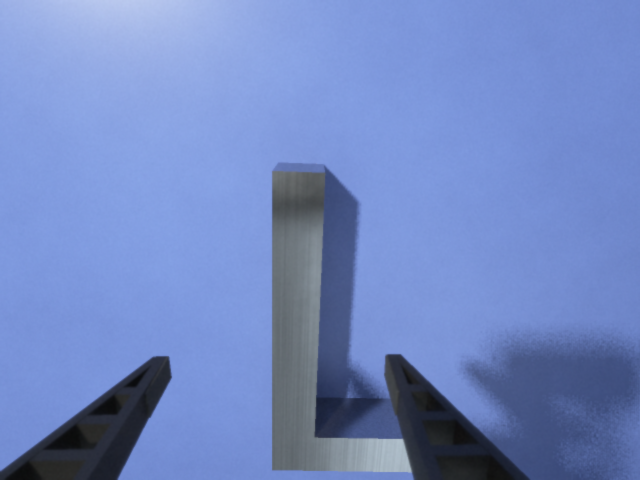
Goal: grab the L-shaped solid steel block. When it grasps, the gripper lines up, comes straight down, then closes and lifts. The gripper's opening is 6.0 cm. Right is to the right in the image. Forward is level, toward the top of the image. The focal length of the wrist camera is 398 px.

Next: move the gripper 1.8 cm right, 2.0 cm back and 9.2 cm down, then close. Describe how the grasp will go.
It swings in the fingers, since they grip too far from its center of mass.
